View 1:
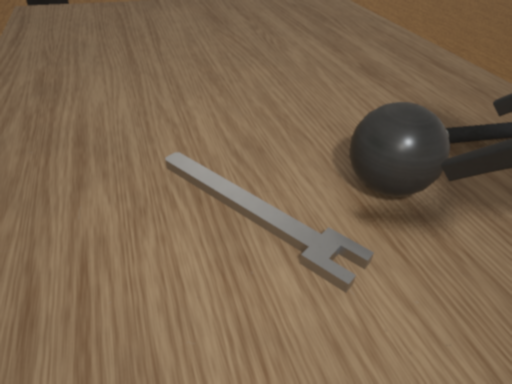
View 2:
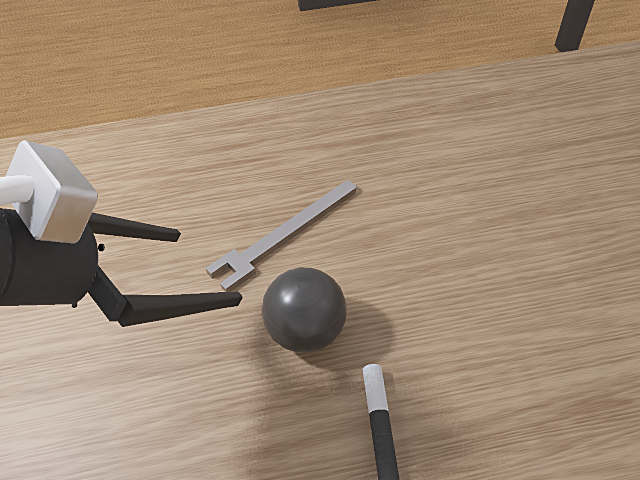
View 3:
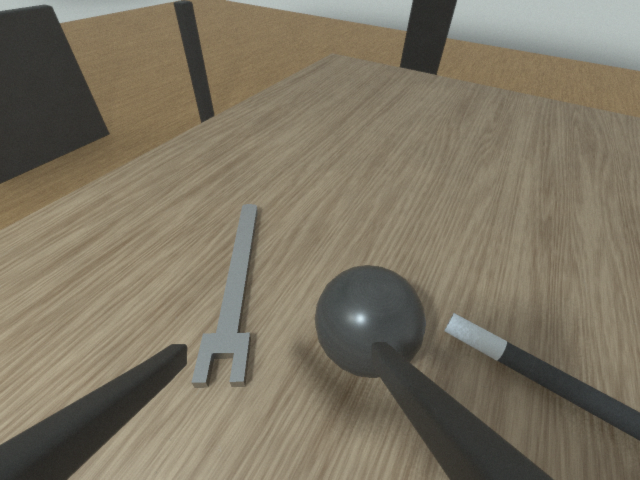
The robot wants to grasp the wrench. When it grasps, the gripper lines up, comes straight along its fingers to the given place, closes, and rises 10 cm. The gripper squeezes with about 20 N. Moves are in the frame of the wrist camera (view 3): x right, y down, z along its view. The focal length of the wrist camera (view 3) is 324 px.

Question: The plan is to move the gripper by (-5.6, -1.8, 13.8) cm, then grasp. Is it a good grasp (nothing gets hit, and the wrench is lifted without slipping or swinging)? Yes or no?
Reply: Yes

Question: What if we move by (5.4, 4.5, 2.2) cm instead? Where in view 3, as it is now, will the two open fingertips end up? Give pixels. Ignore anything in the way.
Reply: (314, 430) and (471, 426)

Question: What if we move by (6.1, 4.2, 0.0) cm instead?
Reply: (330, 453) and (510, 449)

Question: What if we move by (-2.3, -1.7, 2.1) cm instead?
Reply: (158, 304) and (319, 303)

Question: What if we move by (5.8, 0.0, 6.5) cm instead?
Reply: (322, 318) and (445, 317)

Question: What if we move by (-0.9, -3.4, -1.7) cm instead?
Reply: (143, 281) and (355, 281)

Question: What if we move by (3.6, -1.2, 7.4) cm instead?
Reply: (288, 296) and (407, 295)

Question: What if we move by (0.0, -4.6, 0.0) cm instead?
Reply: (187, 246) and (371, 247)
